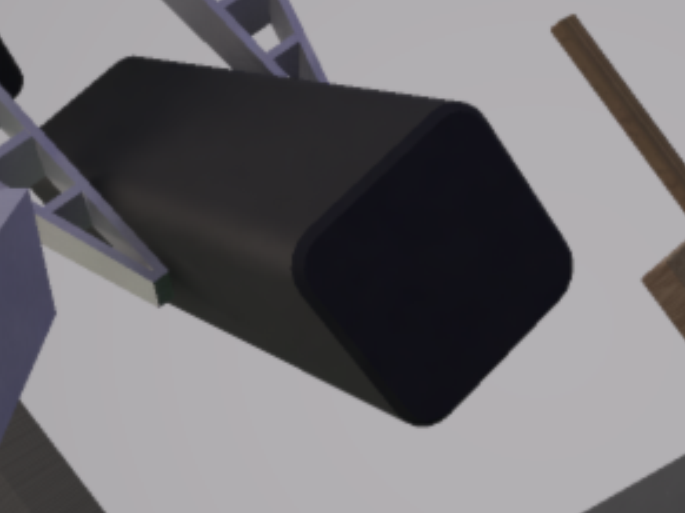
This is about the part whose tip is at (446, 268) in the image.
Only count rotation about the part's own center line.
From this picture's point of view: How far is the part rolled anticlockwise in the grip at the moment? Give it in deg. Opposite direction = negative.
6

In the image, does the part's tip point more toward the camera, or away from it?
Toward
